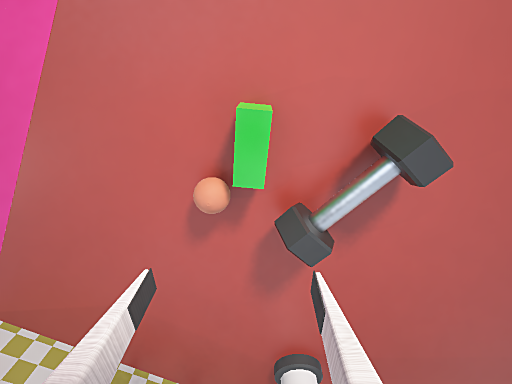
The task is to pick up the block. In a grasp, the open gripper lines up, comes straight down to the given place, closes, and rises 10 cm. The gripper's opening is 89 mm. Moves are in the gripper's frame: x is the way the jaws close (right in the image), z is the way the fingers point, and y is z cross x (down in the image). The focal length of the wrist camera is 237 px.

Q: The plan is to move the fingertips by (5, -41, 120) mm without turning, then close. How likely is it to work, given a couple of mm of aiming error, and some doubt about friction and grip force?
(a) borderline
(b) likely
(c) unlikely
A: a
